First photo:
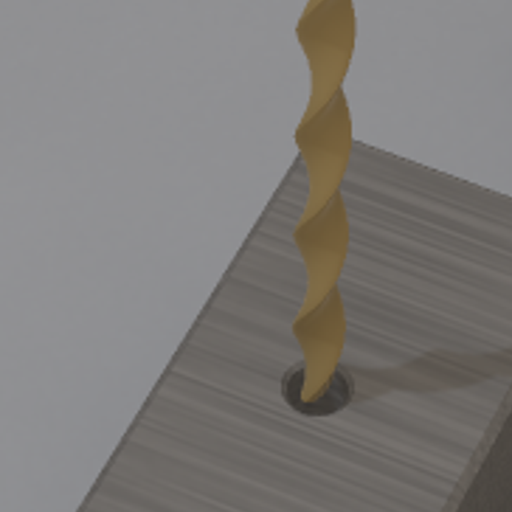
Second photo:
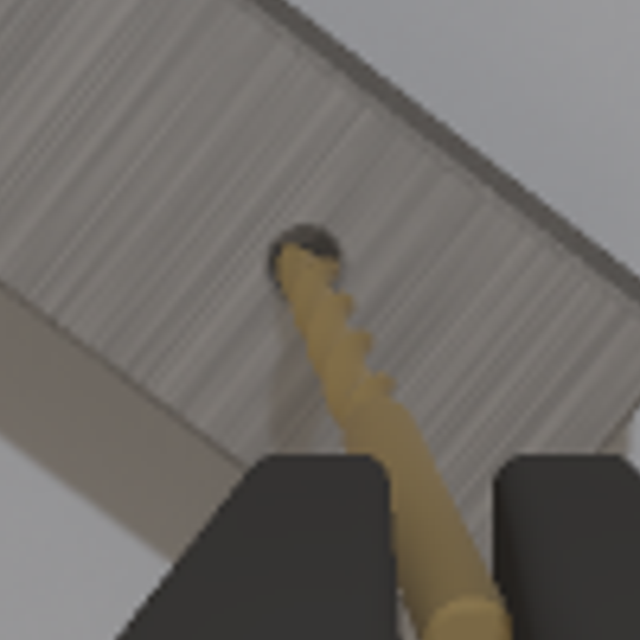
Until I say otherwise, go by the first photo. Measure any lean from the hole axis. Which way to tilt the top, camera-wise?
Toward the camera.
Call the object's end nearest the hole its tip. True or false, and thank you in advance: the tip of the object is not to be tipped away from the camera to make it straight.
False
